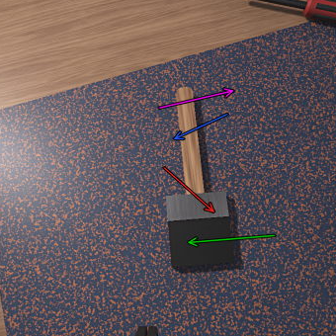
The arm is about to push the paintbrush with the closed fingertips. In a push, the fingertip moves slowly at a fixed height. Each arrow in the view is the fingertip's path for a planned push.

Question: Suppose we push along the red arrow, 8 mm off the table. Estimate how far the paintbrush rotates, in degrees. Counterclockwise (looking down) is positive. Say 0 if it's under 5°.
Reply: 0
